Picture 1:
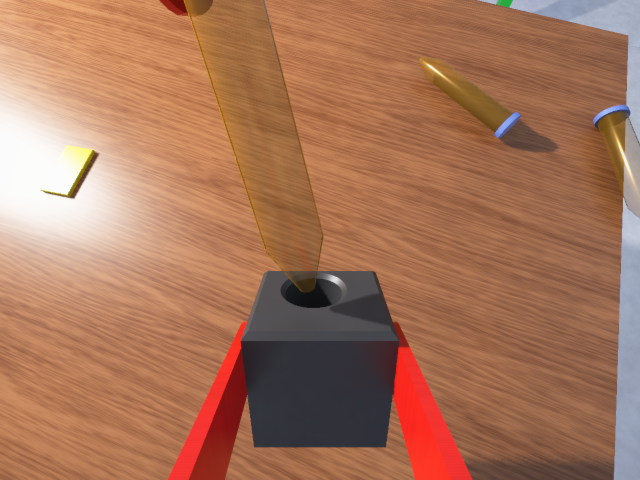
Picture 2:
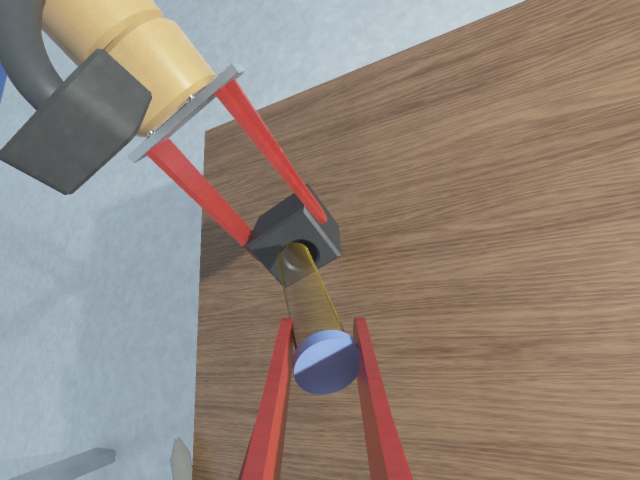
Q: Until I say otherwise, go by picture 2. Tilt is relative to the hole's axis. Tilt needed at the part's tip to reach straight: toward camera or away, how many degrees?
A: Toward, 8°
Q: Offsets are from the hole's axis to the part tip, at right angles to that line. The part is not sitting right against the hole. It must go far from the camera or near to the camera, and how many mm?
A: Far from the camera, by 11.8 mm.
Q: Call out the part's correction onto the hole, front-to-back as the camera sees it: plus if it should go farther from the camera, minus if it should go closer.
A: +11.8 mm
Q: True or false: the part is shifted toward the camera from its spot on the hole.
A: True
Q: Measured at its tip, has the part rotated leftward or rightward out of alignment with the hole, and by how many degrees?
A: Leftward, 12°
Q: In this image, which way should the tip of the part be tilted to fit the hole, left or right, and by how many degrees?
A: Right, 12 degrees
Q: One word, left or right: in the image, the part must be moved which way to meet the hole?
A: right
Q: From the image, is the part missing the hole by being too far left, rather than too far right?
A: Yes
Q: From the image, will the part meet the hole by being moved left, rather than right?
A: No
